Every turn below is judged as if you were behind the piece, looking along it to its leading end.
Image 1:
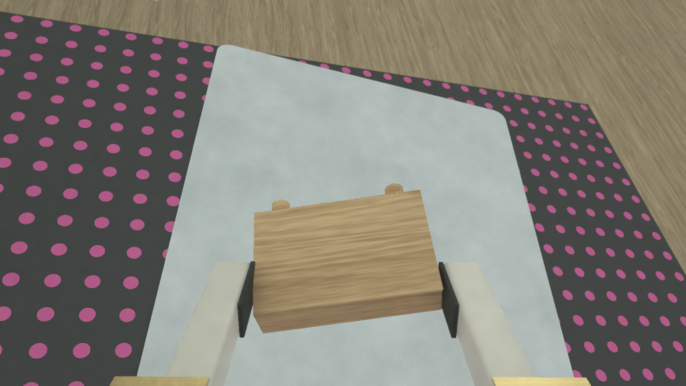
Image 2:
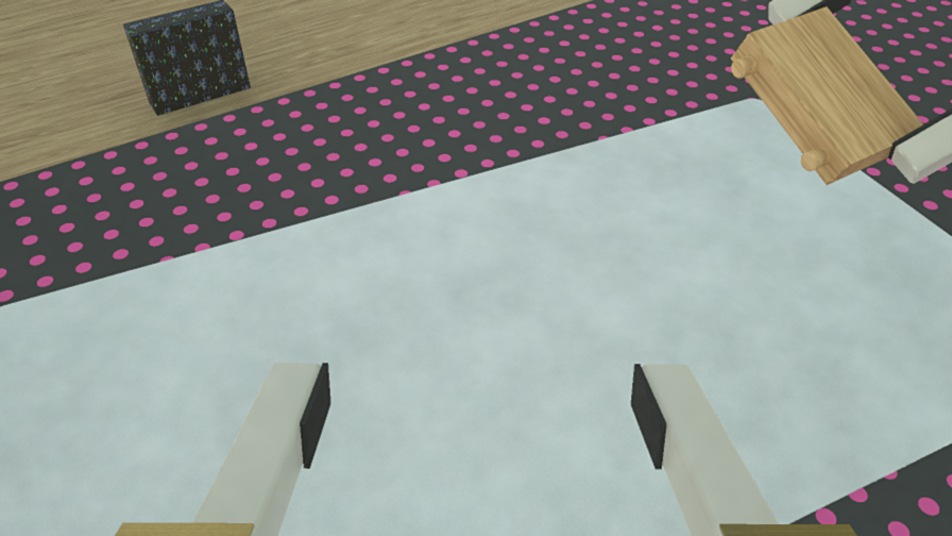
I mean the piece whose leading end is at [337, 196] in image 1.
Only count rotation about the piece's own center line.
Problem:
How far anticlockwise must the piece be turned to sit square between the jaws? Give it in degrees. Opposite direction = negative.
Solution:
-7
